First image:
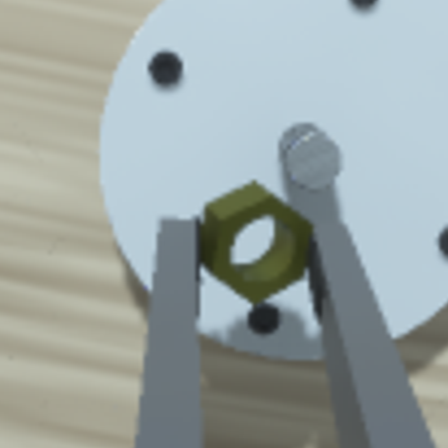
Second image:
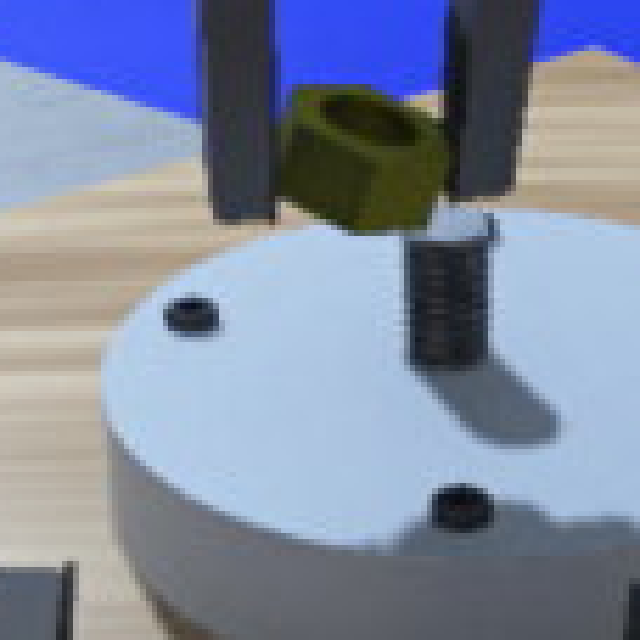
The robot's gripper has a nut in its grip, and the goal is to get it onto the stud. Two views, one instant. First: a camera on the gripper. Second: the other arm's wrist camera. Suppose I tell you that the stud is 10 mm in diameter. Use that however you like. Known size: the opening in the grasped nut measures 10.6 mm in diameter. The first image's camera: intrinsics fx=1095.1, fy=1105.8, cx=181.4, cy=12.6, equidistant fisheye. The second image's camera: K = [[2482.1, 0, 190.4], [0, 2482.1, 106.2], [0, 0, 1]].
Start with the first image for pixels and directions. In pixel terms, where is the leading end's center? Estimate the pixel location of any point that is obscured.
(244, 233)

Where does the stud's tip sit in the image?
(314, 162)

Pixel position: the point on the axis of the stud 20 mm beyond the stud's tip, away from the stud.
(331, 185)

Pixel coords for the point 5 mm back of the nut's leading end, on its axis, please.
(255, 243)

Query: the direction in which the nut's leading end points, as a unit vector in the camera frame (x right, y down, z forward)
[-0.31, -0.13, 0.94]

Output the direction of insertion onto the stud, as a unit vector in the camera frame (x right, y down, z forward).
[-0.01, -0.04, 1.00]

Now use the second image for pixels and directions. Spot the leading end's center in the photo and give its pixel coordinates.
(346, 194)

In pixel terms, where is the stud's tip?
(444, 222)

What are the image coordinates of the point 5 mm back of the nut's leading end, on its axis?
(360, 151)

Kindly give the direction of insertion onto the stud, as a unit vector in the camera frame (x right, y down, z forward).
[0.05, 0.93, 0.37]

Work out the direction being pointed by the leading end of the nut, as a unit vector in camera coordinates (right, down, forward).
[-0.26, 0.88, 0.40]

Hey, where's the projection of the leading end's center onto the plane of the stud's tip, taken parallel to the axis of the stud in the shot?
(348, 276)

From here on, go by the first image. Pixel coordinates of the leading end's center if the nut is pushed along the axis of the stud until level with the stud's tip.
(240, 221)

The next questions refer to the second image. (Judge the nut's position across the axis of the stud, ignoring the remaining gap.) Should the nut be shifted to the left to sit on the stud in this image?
No

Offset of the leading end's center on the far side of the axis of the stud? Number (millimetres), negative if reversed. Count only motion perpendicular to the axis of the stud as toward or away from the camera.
-12.7

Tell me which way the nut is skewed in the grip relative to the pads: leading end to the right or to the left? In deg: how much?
Left, 18 degrees
